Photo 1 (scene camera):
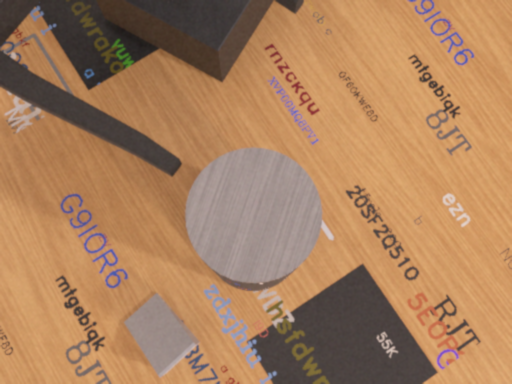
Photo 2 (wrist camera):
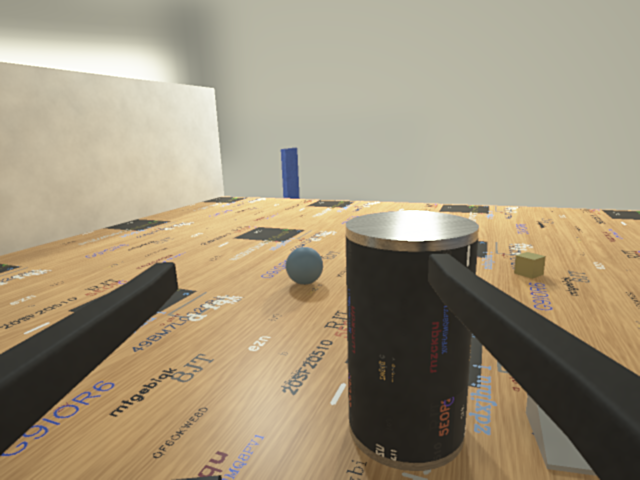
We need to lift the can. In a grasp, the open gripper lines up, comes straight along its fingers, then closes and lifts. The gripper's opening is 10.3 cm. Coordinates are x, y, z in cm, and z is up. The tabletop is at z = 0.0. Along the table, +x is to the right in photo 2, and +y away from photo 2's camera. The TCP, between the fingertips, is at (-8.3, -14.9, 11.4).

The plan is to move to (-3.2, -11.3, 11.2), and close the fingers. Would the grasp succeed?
Yes.

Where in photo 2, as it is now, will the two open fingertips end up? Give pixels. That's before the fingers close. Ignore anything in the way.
(303, 251) and (512, 245)
